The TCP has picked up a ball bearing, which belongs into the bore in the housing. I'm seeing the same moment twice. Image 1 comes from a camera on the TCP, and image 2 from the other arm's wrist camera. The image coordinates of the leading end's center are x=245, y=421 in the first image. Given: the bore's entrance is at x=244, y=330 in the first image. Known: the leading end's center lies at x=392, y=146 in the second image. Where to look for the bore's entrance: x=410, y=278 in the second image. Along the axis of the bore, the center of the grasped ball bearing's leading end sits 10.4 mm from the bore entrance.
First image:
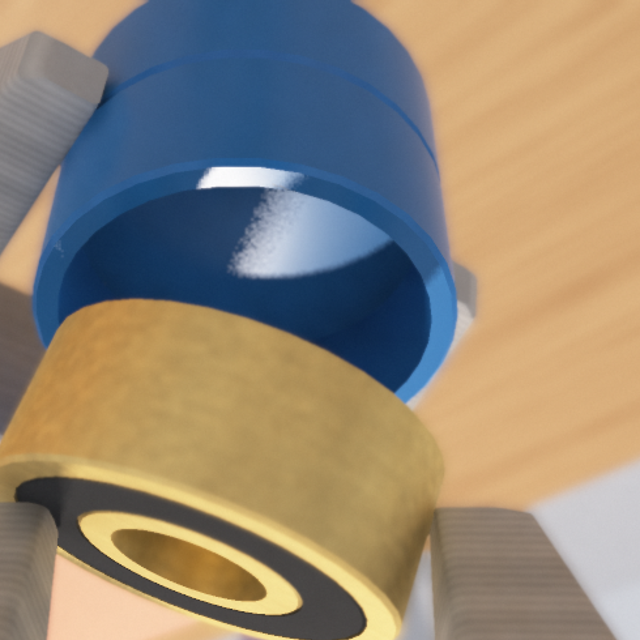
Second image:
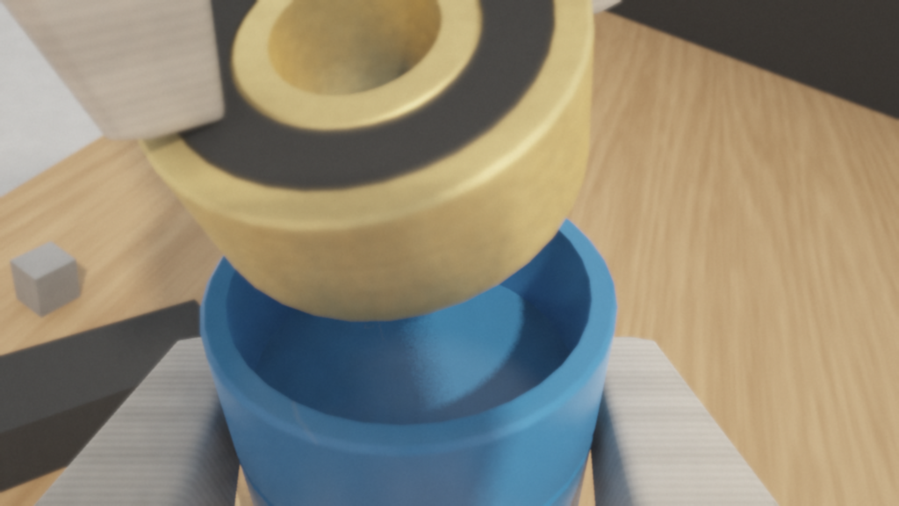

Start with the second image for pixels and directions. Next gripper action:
Tilt the ball bearing's tail end 10 degrees right and 19 degrees away from the camera, pivoting on its leading end. Shift the ball bearing 1 mm right and 2 mm towards the camera. Then push it straight in.

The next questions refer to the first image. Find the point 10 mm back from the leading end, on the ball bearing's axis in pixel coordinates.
x=191, y=558

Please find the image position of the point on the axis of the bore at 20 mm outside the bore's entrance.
x=233, y=566

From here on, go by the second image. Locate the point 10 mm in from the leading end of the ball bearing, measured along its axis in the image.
x=356, y=36

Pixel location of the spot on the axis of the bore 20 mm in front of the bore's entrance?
x=398, y=25

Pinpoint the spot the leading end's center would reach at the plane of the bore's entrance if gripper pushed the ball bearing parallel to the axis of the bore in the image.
x=398, y=260

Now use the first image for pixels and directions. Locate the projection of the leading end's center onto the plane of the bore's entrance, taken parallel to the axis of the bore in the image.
x=250, y=308
